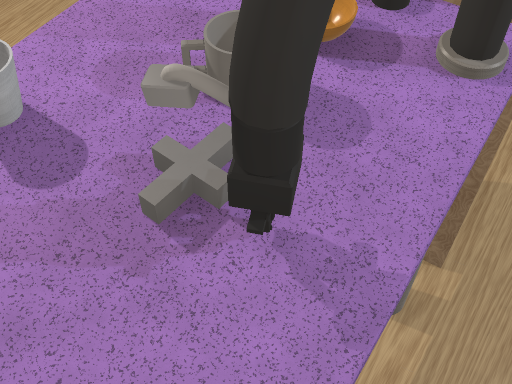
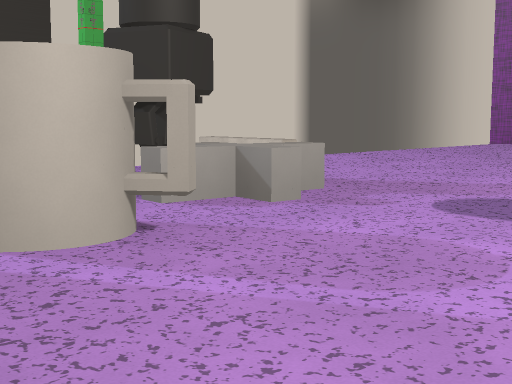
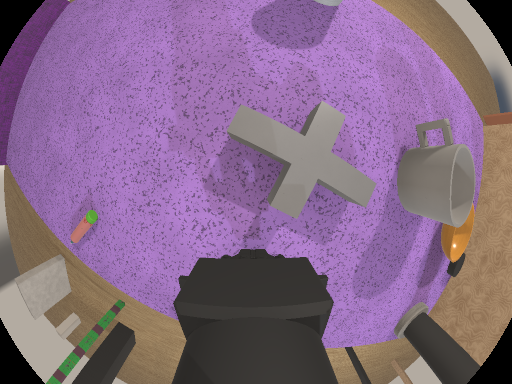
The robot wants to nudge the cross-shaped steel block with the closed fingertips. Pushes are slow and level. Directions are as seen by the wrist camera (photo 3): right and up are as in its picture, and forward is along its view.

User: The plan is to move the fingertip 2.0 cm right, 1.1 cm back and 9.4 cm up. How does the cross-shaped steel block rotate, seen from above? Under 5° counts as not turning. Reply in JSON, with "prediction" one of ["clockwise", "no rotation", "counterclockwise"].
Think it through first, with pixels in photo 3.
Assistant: The push goes from [253, 256] to [276, 152].
In photo 3, it goes mostly up.
The center of mass is at [305, 158].
The push's line passes left of the center of mass.
Pushing up, left of the center of mass, turns it clockwise.
Answer: {"prediction": "clockwise"}

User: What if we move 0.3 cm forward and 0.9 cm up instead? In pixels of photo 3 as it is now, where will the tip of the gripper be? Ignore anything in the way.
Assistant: [253, 246]

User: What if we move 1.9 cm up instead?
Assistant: [252, 237]

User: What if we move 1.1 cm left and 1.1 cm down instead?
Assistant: [241, 266]
